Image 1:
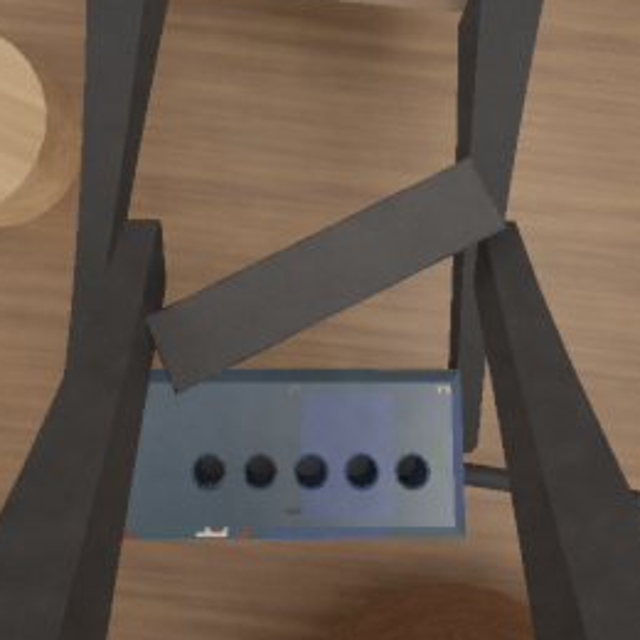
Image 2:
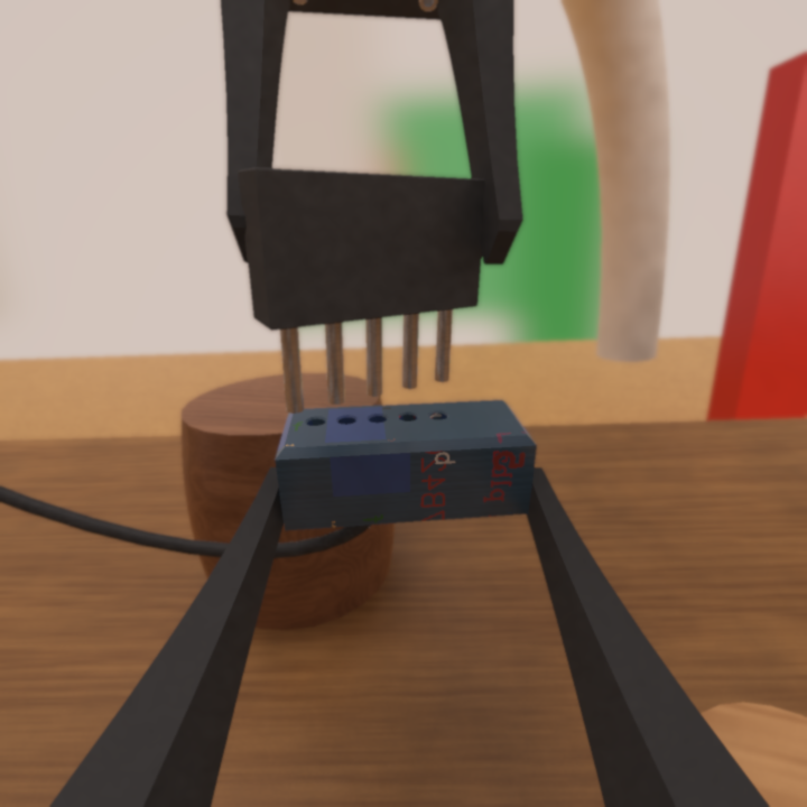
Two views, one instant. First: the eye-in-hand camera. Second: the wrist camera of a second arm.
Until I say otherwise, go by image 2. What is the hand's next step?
Turn the held workpiece 26° clockwise, as seen from its rear end. Shift the held workpiece 27.5 mm further from the camera. Then push it straight in.

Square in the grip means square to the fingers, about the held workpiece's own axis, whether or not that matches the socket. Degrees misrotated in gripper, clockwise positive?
-26°
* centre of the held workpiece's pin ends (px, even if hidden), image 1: [323, 285]
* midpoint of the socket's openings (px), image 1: [311, 471]
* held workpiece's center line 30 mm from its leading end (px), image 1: [325, 276]
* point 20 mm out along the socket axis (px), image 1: [314, 486]
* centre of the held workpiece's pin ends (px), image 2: [374, 393]
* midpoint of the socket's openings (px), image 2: [377, 418]
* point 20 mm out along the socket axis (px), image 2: [375, 344]
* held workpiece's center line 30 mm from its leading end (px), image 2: [373, 229]
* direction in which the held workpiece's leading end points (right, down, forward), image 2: [-0.02, 0.92, 0.39]
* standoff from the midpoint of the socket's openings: 18.7 mm
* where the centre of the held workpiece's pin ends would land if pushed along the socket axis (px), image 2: [377, 475]
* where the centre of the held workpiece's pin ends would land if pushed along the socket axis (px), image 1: [319, 293]

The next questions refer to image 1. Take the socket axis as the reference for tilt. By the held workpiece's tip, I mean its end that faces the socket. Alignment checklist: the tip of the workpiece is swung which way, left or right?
right

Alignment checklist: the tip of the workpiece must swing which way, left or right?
left
